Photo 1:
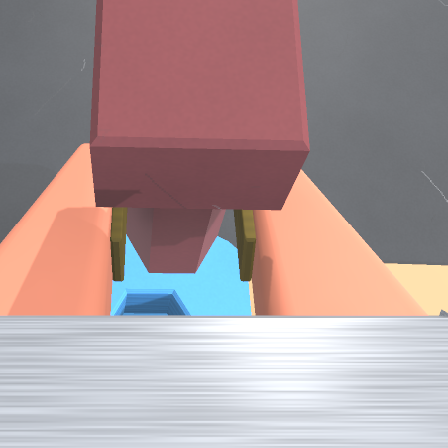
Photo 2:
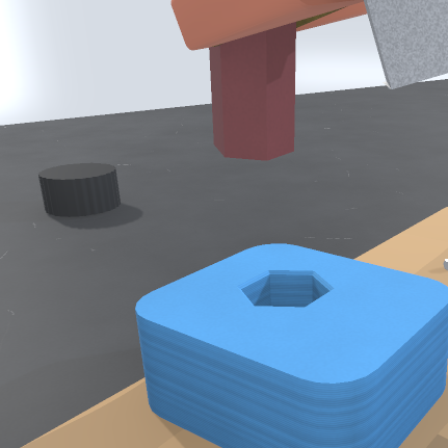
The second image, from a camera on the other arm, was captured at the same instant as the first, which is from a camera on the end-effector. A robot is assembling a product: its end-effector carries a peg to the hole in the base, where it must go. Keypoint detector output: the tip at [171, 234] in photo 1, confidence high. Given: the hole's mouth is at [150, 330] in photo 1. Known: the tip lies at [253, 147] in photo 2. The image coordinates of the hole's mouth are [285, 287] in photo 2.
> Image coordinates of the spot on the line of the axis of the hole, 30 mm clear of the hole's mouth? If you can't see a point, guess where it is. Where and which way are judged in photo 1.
[162, 286]

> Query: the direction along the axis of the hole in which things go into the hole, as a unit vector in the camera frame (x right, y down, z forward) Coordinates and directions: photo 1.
[-0.10, 0.51, 0.85]

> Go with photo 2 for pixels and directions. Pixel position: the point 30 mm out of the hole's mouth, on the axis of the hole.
[281, 177]

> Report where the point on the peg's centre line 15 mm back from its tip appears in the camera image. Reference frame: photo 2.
[252, 88]

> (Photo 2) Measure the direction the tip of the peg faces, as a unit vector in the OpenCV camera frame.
[-0.07, 0.89, 0.46]

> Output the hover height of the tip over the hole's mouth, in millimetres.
35.9

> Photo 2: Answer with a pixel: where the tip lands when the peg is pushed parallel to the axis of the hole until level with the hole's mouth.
[260, 276]

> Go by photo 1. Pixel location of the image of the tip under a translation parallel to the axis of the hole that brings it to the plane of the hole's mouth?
[157, 293]

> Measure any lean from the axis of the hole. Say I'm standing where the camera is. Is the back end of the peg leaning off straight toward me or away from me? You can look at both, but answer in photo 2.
Toward

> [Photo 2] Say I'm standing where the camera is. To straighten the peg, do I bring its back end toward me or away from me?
Away

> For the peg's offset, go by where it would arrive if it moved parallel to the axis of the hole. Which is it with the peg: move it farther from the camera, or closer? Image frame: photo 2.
Move it closer to the camera, 7.9 mm.

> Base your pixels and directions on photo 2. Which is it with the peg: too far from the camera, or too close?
Too far from the camera, 7.9 mm.

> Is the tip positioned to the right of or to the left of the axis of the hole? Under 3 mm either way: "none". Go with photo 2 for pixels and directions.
Left

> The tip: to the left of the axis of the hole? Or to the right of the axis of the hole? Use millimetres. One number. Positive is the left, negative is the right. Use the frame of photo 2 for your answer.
6.4
